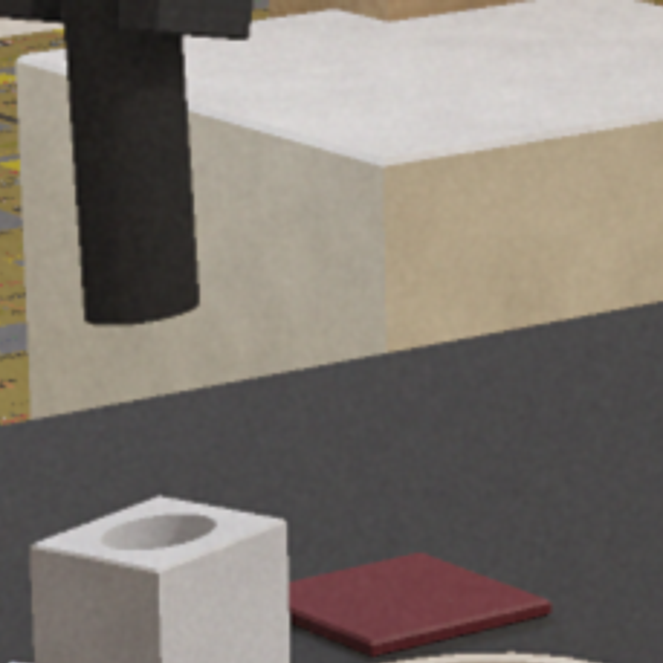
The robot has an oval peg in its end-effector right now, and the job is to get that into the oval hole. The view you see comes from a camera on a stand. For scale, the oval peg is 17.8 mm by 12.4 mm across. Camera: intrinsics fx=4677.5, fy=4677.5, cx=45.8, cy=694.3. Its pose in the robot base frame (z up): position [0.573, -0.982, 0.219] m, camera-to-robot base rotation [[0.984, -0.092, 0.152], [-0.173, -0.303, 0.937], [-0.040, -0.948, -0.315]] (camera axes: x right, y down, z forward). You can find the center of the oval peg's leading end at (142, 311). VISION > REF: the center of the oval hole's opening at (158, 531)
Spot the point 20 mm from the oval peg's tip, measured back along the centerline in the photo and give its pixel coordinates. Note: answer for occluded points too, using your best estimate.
(131, 152)
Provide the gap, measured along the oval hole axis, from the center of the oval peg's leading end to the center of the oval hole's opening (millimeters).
29
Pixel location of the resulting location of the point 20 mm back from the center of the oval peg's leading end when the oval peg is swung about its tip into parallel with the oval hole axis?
(136, 153)
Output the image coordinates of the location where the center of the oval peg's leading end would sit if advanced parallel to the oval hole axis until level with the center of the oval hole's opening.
(150, 535)
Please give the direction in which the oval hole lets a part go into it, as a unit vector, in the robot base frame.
[0.00, 0.00, -1.00]
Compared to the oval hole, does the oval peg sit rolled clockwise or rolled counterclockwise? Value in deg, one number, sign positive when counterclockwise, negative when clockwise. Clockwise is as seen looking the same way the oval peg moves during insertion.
+2
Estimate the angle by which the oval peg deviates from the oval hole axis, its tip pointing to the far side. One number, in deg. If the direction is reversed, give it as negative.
-2
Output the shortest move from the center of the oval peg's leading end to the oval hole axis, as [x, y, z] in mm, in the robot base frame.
[1.4, 1.3, 0.0]
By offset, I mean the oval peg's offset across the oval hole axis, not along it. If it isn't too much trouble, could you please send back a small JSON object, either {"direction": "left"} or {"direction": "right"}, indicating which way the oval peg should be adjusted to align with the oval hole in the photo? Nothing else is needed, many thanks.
{"direction": "right"}
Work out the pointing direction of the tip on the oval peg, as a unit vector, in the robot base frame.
[0.03, -0.03, -1.00]
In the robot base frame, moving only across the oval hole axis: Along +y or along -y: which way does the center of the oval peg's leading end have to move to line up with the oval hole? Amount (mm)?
1 mm +y
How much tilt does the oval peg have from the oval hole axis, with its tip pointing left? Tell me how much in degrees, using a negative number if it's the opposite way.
-2
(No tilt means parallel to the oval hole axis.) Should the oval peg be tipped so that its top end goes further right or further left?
right
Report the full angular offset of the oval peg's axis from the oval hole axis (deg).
2
